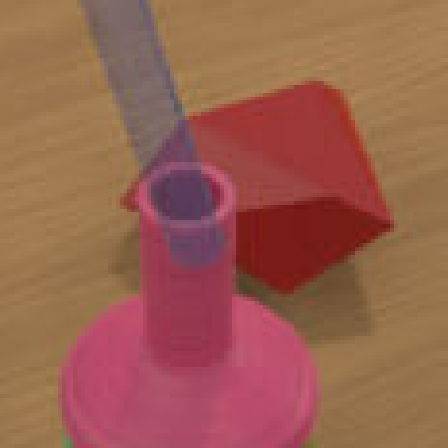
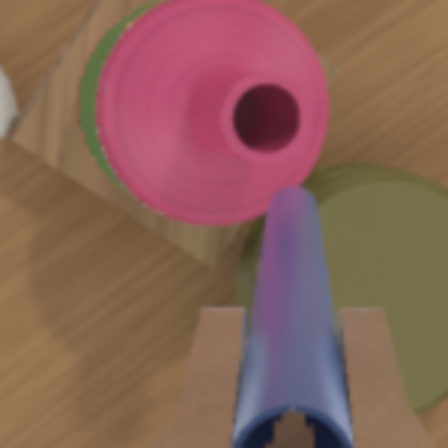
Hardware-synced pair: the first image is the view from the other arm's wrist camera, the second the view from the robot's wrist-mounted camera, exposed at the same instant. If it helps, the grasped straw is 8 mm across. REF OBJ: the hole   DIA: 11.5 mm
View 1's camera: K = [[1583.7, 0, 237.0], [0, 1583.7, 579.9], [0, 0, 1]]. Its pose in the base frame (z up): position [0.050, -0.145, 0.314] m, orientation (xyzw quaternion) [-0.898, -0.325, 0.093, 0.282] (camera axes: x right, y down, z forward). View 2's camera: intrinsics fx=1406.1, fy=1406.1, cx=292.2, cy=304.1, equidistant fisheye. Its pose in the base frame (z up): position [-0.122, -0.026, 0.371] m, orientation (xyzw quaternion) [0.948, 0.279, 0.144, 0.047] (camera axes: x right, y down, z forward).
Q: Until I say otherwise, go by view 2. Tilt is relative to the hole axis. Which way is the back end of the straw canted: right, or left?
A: It's canted left.

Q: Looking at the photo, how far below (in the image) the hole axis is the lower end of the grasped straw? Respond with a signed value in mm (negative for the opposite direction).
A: 14.9
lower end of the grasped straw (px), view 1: (198, 249)
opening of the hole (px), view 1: (186, 194)
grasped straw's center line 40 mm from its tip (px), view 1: (119, 17)
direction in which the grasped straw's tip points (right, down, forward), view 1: [0.23, 0.57, 0.79]
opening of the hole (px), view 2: (266, 118)
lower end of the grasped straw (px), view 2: (292, 210)
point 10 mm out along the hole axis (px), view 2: (281, 121)
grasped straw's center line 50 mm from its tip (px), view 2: (292, 254)
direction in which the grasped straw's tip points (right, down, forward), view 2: [0.00, -0.18, 0.98]
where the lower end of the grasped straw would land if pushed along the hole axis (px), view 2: (288, 208)
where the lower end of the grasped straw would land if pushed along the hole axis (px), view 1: (198, 265)

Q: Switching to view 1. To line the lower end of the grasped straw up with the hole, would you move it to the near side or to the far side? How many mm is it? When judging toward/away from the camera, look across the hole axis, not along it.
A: far side, 15.2 mm

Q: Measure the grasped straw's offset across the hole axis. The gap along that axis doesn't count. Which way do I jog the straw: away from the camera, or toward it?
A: away

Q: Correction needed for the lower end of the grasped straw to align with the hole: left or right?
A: left

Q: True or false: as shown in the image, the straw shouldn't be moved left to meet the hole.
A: False
